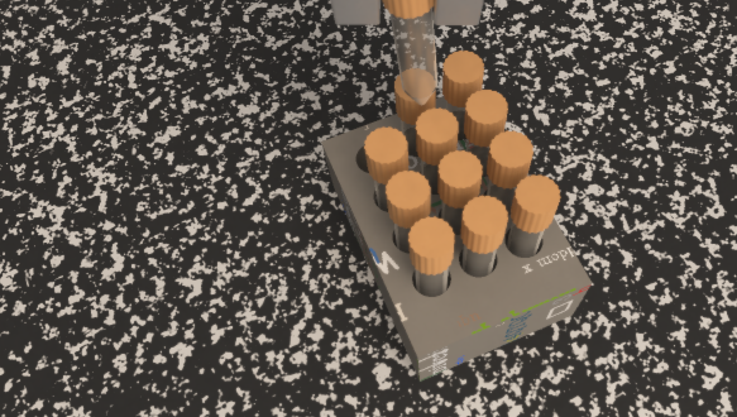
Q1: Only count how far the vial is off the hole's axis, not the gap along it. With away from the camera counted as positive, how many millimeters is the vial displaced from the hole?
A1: -4 mm
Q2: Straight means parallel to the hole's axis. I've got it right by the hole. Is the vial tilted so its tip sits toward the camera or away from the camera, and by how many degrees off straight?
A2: Tip away from the camera, 3°
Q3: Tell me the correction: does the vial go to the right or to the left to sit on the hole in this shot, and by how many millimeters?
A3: To the left, 14 millimeters
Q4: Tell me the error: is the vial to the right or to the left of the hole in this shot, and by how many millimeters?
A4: To the right, 14 millimeters
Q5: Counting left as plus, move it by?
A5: 14 mm
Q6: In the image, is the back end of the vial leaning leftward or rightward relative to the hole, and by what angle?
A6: Leftward, 3°
